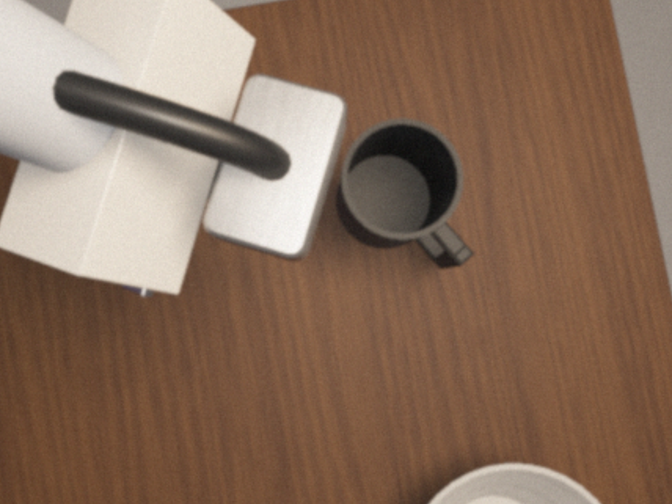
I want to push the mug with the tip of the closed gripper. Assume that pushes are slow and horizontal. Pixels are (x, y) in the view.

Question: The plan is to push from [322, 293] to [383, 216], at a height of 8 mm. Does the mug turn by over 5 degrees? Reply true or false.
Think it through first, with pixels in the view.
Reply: In the view, it goes mostly up.
The center of mass is at [397, 198]. Projected to the push's height, it's at [391, 205].
The push's line passes through the center of mass.
Pushing up, through the center of mass, slides it with almost no turn.
Answer: false
